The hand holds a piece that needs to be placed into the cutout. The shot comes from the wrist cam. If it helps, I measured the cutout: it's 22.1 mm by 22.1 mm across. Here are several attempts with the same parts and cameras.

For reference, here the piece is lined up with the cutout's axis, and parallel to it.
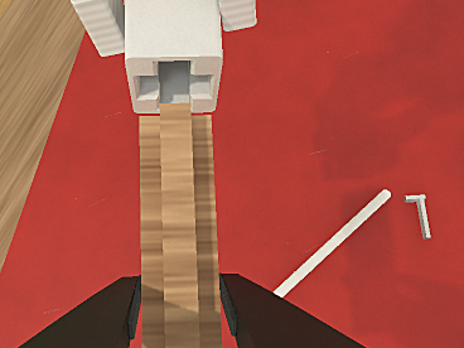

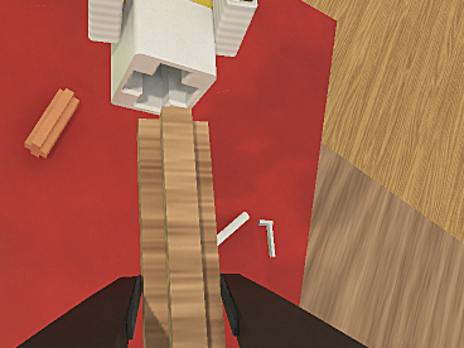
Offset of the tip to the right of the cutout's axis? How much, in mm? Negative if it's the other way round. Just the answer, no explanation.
2.9
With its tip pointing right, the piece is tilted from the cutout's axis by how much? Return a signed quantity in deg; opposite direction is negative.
-1
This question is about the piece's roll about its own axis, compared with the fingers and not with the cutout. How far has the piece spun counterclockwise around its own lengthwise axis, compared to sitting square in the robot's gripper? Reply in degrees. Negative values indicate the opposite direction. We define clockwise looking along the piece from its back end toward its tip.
-8
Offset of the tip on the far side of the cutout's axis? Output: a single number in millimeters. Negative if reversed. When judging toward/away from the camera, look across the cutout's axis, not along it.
-5.7
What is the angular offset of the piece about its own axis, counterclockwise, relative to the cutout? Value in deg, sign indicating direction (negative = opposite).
17
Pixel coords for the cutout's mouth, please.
(161, 90)
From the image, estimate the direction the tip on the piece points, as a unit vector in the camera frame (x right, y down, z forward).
[-0.06, -0.97, 0.25]

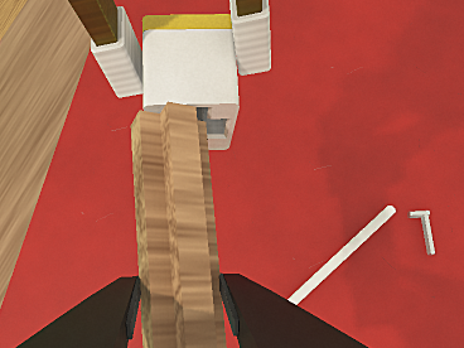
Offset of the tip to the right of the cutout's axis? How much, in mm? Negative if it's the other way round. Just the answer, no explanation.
-6.6
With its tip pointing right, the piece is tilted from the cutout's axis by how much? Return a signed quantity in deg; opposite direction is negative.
-2
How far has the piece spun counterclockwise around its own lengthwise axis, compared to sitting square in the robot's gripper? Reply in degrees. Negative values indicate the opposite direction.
-23
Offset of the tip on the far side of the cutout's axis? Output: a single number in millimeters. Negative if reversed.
-5.0
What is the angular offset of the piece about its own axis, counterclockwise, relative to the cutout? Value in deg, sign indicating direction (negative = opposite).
-23
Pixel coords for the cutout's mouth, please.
(190, 129)
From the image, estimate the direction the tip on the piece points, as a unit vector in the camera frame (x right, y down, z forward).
[-0.07, -0.98, 0.19]

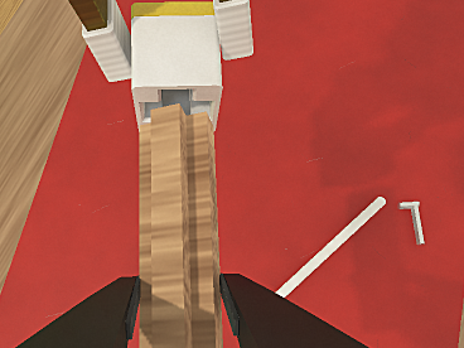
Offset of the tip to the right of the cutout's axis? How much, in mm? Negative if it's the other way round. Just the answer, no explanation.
-0.2
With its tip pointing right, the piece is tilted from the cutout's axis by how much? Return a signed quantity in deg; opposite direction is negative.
1
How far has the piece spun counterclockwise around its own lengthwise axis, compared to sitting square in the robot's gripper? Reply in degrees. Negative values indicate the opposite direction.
19
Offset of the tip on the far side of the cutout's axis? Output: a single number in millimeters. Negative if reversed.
-8.6
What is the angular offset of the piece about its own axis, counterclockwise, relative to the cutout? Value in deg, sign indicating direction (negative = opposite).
19
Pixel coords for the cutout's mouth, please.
(177, 112)
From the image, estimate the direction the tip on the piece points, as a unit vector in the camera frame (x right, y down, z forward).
[-0.02, -0.97, 0.23]

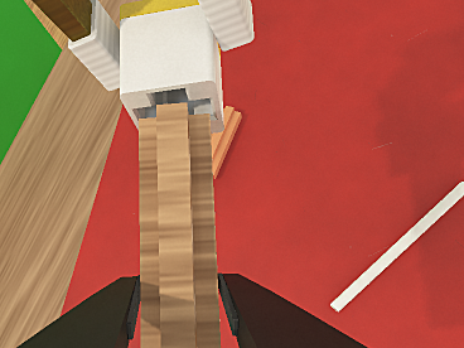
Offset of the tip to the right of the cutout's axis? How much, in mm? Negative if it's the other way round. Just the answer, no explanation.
-0.1
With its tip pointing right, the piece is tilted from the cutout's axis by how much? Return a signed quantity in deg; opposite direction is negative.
0
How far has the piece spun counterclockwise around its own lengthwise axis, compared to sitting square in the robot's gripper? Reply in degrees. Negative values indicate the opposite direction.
6
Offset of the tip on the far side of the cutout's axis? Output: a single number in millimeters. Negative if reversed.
-0.6
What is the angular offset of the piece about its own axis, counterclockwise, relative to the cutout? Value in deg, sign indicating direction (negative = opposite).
-6
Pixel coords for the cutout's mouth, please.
(175, 114)
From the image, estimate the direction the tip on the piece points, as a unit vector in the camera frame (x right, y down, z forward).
[-0.03, -0.98, 0.20]

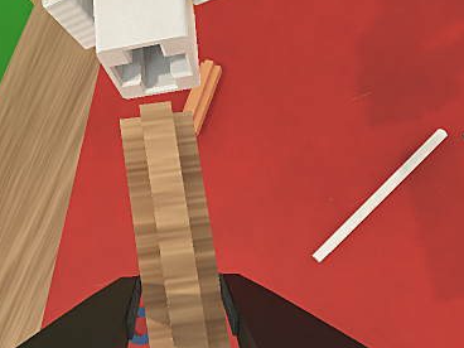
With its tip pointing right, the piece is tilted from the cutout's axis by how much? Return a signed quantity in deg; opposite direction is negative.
-4
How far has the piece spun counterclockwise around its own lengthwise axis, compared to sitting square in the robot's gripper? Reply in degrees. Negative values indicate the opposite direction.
-1
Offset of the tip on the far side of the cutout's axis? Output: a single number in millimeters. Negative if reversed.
-4.9
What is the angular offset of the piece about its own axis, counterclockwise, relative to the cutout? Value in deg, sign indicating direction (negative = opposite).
-12
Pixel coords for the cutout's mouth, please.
(152, 71)
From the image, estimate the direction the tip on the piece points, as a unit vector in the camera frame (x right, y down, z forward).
[-0.15, -0.98, 0.16]

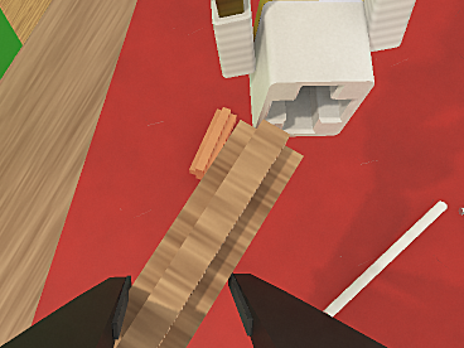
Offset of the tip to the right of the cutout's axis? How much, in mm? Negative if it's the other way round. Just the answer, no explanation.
-11.7
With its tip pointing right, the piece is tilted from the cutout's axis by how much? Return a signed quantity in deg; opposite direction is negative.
33
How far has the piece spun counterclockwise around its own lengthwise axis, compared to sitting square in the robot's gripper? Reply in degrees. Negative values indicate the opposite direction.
0
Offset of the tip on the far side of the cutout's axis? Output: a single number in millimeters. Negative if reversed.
2.5
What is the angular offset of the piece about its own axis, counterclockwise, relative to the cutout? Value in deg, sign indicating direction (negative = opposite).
0
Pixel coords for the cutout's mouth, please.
(308, 112)
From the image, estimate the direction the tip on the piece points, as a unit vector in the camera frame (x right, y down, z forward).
[0.53, -0.83, 0.15]

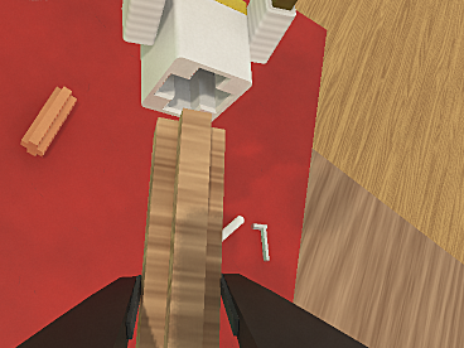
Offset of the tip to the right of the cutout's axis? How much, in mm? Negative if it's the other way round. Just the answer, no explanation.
-2.4
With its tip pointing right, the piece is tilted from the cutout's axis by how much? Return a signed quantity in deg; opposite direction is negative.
5
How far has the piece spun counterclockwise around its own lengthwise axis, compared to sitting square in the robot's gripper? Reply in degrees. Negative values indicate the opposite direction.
-12
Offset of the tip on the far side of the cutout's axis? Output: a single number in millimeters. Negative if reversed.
-3.1
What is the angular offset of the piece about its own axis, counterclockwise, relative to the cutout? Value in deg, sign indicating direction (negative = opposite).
17
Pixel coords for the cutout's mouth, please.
(195, 95)
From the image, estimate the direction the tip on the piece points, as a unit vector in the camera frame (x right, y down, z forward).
[0.05, -0.96, 0.29]
